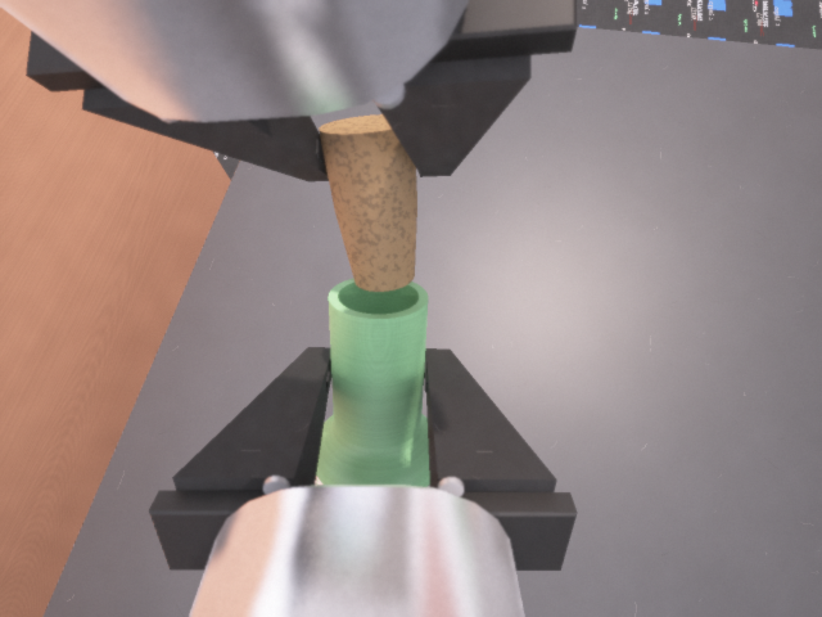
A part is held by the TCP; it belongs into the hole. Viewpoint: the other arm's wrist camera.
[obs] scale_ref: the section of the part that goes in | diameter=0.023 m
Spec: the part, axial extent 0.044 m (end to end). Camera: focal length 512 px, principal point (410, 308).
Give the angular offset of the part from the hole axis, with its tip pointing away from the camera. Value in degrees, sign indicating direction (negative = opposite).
2.5
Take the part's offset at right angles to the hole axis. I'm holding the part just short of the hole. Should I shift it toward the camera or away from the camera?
I should shift it toward the camera.
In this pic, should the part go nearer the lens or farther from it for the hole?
Nearer
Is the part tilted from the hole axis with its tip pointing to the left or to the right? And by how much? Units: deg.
right, 6.7°
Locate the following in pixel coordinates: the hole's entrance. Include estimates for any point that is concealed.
(378, 295)
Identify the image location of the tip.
(384, 277)
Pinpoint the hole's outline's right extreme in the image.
(418, 295)
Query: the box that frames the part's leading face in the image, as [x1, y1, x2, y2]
[354, 264, 414, 291]
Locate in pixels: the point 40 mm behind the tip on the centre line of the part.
(368, 139)
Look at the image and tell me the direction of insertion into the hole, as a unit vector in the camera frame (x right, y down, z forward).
[-0.03, 0.89, 0.46]
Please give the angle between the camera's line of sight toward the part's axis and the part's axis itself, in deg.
63.9°
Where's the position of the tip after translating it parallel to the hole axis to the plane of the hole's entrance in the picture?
(384, 286)
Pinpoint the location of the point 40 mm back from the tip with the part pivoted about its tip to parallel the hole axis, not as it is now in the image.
(386, 138)
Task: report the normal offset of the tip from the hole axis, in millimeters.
6.7 mm
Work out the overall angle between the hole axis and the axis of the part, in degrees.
7.1°
